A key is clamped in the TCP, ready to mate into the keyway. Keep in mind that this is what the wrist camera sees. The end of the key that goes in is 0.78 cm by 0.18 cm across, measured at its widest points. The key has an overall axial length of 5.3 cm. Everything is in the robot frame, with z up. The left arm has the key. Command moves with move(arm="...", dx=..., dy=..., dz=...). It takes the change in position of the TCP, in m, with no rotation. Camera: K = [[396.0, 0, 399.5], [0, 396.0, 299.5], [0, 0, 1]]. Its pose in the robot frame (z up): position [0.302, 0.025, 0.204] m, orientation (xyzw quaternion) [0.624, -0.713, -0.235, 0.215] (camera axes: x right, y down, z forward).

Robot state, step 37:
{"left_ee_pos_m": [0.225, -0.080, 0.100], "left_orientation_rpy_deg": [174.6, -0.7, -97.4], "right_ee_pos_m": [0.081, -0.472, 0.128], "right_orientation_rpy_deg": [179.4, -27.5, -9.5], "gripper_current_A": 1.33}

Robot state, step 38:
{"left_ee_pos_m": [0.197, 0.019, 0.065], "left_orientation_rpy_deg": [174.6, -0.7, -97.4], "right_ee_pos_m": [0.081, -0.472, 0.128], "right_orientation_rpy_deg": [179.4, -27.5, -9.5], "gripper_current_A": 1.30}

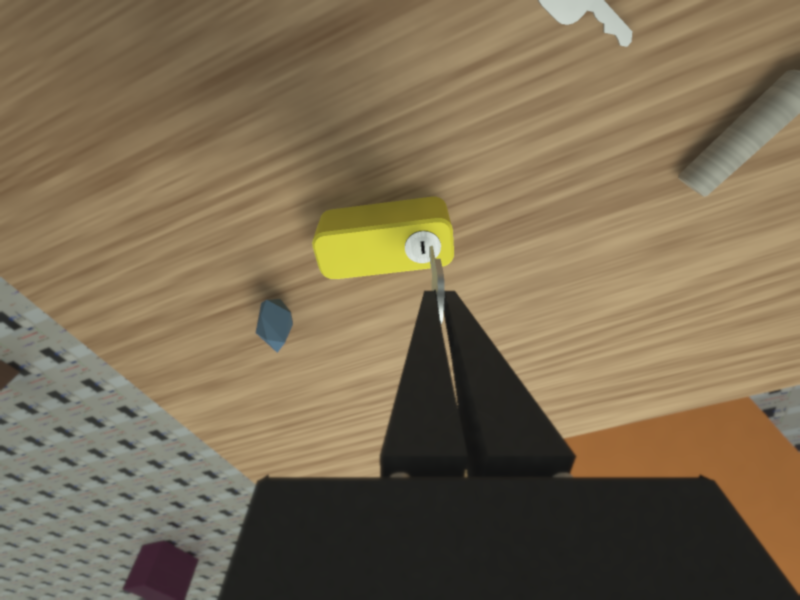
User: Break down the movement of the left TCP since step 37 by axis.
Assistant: [-0.028, 0.099, -0.035]
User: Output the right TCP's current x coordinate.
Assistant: 0.081
